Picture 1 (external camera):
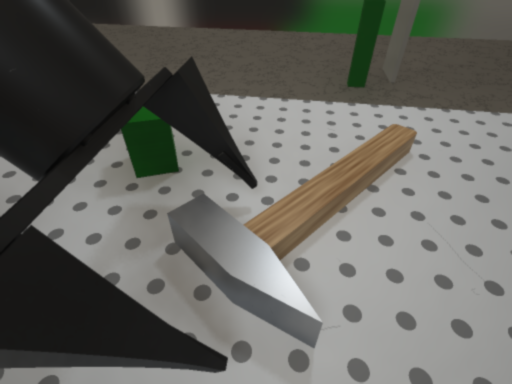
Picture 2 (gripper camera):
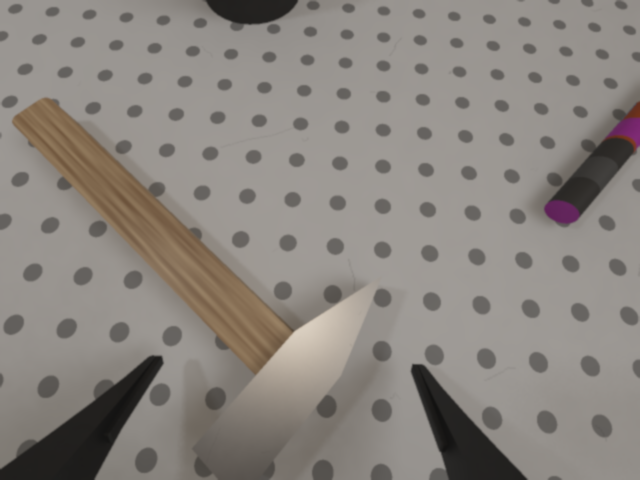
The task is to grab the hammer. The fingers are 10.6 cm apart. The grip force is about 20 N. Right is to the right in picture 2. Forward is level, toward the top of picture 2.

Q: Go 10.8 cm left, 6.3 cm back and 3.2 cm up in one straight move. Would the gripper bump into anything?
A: No.
